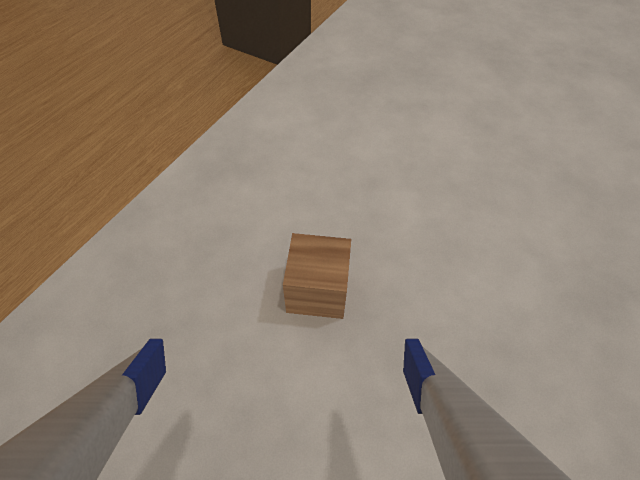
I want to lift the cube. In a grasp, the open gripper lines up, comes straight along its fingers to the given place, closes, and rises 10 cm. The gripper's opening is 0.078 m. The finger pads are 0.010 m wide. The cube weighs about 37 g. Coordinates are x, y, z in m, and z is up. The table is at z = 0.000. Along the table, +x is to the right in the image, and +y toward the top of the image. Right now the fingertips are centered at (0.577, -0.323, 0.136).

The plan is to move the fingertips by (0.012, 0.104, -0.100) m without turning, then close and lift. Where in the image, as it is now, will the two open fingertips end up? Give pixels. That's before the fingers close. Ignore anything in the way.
(259, 254) and (379, 254)

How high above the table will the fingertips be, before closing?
0.036 m

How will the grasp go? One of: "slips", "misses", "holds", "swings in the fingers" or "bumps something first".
holds
